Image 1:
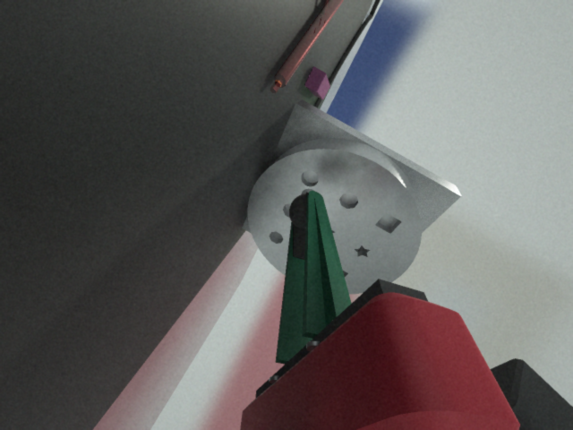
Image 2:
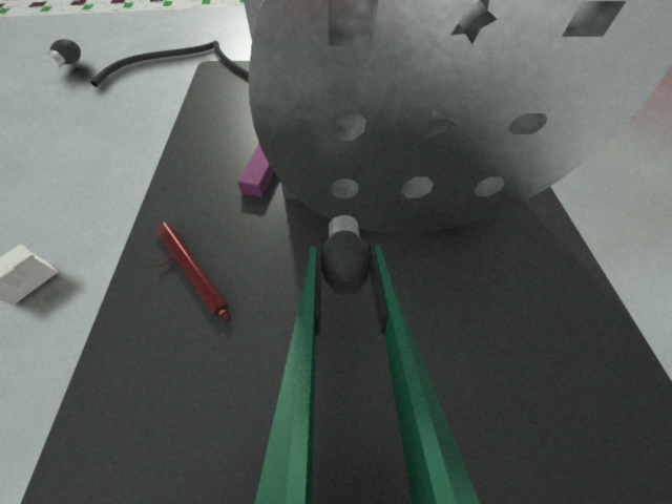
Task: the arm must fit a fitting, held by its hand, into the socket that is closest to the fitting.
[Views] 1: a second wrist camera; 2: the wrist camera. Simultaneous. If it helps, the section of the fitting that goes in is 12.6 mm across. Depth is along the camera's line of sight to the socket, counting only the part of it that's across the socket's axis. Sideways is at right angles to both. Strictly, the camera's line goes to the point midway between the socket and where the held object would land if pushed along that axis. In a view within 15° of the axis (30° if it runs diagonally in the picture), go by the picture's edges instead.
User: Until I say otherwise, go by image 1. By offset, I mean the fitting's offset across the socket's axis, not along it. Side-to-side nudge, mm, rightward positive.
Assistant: -6.4 mm

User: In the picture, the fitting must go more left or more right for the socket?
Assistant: More left

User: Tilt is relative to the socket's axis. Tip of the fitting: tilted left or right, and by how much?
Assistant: Left by 4°

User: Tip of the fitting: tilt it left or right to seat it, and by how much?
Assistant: Right by 4°

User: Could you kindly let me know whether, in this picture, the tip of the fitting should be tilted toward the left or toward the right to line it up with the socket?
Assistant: The tip should be tilted toward the right.
